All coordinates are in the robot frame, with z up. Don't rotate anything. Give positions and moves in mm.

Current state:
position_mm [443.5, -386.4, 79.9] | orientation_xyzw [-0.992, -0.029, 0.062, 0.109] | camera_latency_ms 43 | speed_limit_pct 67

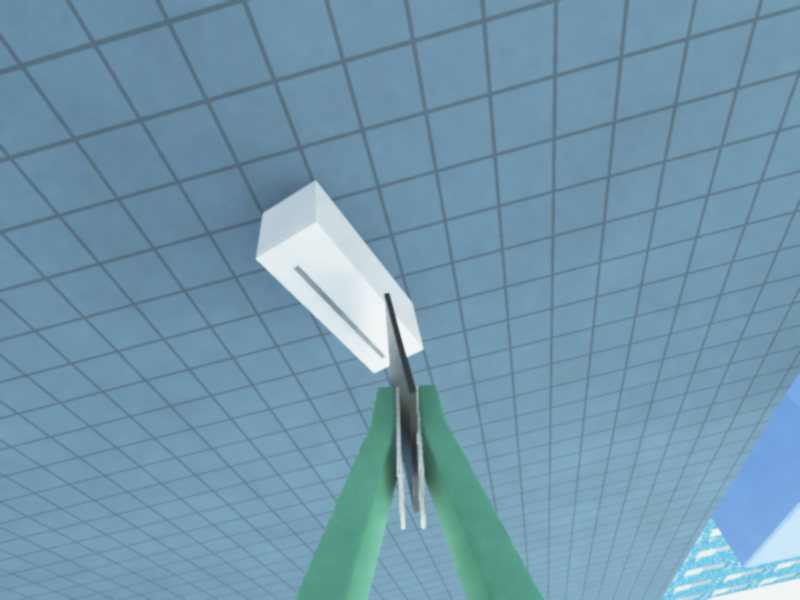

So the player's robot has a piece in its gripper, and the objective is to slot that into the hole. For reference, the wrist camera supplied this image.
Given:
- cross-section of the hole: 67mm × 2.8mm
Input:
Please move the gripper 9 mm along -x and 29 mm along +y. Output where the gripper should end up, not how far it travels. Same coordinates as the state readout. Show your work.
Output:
Now at [443.5, -386.4, 79.9]
Move by [-9.0, 29.0, 0.0]
x: 443.5 - 9.0 = 434.5
y: -386.4 + 29.0 = -357.4
z: 79.9 + 0.0 = 79.9
Answer: [434.5, -357.4, 79.9]
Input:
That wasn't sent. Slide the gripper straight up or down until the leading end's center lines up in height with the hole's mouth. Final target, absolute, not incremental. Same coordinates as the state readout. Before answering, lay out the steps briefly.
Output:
Now at [443.5, -386.4, 79.9]
Move by [0.0, 0.0, -19.1]
x: 443.5 + 0.0 = 443.5
y: -386.4 + 0.0 = -386.4
z: 79.9 - 19.1 = 60.8
Answer: [443.5, -386.4, 60.8]
